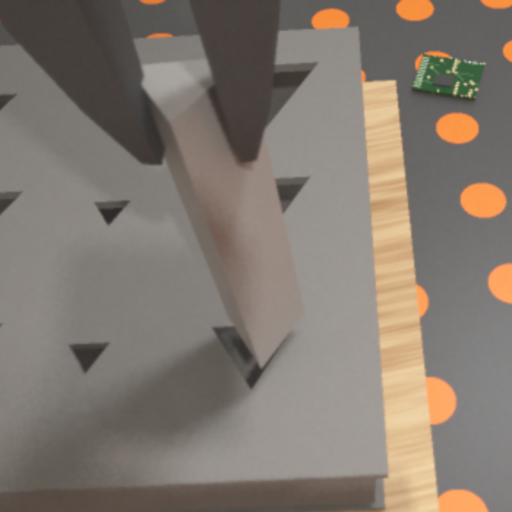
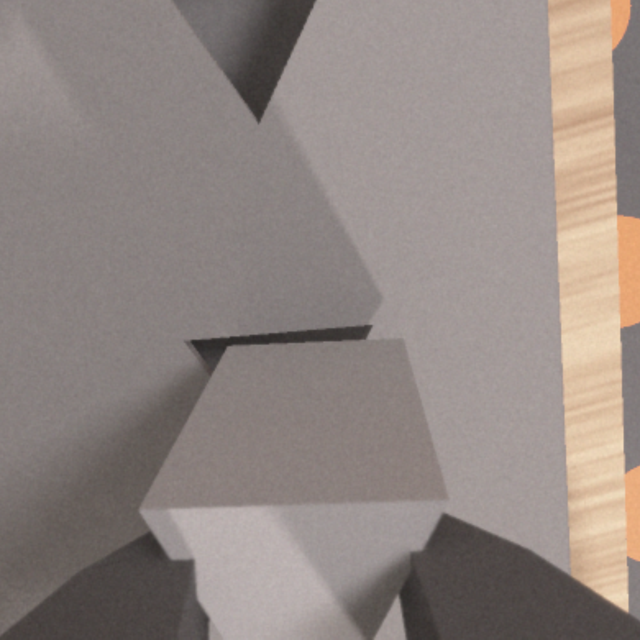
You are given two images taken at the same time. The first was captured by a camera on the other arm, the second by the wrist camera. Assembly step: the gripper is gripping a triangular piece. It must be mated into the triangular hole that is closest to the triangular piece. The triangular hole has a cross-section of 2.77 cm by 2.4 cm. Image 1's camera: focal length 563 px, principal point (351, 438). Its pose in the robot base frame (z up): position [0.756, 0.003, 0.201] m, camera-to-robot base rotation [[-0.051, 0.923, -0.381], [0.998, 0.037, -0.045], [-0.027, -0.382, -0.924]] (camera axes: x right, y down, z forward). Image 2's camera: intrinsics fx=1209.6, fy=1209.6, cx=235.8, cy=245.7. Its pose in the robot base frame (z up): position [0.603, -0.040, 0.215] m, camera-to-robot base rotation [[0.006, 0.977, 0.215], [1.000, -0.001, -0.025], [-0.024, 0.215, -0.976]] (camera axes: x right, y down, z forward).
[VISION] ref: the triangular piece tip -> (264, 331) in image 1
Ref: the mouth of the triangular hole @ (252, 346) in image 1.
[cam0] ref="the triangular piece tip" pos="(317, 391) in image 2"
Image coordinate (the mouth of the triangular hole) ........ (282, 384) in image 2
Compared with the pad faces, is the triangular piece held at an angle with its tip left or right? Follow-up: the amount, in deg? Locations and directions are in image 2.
Right, 3°

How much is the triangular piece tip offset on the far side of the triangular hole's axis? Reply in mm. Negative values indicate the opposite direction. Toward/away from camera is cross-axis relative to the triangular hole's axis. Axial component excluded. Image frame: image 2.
-0.8

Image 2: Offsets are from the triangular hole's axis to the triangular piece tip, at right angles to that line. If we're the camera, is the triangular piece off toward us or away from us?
toward us

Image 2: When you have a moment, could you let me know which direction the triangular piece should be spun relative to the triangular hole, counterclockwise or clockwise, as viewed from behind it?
Counterclockwise

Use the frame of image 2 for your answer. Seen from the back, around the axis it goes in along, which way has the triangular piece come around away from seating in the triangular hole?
Clockwise

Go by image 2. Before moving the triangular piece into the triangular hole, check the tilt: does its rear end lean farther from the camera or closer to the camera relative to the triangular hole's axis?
Closer

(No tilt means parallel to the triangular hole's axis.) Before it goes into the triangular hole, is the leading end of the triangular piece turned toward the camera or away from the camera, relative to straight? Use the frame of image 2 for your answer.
away

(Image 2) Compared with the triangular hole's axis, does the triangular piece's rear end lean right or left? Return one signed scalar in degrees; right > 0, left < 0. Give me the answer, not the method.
-3

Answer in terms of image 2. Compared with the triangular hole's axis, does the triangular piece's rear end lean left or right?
Left

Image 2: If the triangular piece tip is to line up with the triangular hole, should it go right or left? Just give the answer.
Left
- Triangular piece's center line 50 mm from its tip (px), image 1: (218, 191)
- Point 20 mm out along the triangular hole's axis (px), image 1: (239, 309)
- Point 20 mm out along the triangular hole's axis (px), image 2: (284, 435)
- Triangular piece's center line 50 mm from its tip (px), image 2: (306, 498)
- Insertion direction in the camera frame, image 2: [0.02, -0.22, 0.98]
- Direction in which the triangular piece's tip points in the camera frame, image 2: [0.09, -0.09, 0.99]
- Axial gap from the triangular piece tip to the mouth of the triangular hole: 6.6 mm
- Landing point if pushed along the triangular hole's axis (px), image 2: (316, 376)
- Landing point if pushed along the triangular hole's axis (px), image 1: (268, 343)

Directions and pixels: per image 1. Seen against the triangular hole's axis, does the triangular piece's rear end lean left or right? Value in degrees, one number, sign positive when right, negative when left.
-1
